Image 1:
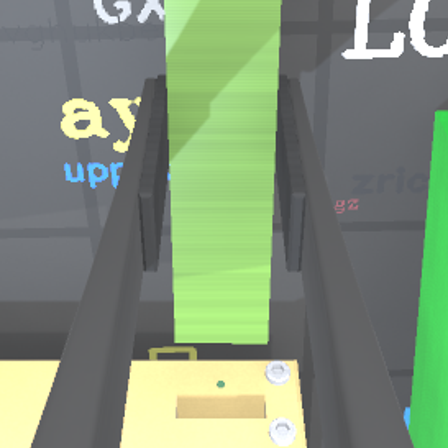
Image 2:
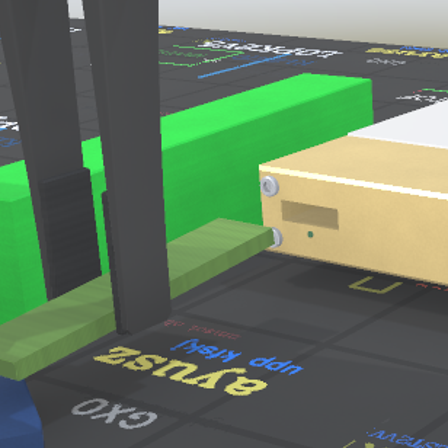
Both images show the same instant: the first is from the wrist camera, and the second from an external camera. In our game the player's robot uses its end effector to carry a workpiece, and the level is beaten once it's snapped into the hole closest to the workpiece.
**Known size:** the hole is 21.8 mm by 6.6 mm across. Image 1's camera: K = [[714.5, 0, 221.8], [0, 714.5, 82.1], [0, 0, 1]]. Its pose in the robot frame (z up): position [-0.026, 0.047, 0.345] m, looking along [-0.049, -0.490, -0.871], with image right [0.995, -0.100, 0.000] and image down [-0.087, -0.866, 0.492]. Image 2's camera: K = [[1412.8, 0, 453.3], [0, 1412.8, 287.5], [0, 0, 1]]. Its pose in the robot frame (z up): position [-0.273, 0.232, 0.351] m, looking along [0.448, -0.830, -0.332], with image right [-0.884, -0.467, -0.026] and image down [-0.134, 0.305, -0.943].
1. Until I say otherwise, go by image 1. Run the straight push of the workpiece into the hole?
No. Tilt the workpiece's tail end 5 degrees closer to the camera, pivoting on its tip. Shift the workpiece 3 mm farther from the camera. Then push it straight in.
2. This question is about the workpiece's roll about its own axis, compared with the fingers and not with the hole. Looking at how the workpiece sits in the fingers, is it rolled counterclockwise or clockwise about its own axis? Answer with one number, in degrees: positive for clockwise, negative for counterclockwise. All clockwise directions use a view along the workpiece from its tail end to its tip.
0
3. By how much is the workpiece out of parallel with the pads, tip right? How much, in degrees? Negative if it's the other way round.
0
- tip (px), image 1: (221, 335)
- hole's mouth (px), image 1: (220, 406)
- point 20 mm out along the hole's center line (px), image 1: (220, 350)
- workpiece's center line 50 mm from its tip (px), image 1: (222, 137)
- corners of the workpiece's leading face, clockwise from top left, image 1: (176, 327), (266, 327), (267, 344), (175, 343)
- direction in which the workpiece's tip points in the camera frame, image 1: [0.00, 0.91, 0.42]
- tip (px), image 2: (247, 230)
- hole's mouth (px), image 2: (309, 214)
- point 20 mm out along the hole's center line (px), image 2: (265, 232)
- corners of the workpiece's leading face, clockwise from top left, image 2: (219, 217), (273, 227), (275, 243), (221, 233)
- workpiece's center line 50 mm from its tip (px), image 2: (119, 296)
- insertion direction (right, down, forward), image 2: [0.55, -0.29, 0.78]
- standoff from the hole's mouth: 28 mm
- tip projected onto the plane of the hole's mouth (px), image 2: (308, 206)
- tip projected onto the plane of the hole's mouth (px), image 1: (221, 415)
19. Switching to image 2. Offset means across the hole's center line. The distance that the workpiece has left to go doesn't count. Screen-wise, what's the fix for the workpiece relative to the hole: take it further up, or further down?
Take it further down on the screen.
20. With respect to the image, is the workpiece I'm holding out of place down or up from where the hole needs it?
up
